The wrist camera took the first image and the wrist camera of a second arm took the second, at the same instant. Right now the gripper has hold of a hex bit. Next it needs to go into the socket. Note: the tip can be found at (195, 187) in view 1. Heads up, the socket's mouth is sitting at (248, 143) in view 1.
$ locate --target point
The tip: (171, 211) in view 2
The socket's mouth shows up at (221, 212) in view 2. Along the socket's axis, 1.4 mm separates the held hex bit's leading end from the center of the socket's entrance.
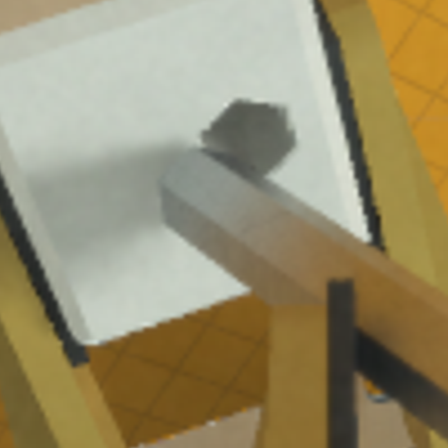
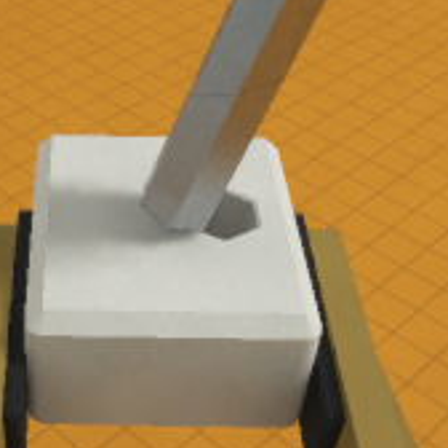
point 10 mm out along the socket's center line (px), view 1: (274, 203)
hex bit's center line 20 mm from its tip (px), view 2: (251, 52)
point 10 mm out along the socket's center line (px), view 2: (231, 138)
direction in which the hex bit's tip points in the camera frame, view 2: [-0.33, 0.75, 0.57]
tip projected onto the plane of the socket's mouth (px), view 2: (170, 221)
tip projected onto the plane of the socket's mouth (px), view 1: (192, 179)
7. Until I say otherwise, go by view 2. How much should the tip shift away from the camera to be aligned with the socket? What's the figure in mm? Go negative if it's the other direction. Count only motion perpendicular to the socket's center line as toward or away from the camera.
+2.6
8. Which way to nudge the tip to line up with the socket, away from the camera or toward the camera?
away
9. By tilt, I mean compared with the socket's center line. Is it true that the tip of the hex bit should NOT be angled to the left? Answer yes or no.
yes
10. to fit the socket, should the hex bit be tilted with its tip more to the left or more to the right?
right
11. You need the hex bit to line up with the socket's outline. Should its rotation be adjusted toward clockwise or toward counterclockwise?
It should be adjusted toward counterclockwise.
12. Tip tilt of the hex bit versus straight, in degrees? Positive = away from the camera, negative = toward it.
-8.3°
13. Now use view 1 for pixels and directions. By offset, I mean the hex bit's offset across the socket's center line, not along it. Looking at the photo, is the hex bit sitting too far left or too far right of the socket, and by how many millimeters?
Too far left, 5.9 mm
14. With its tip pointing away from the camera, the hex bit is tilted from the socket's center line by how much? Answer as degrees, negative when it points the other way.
+4.1
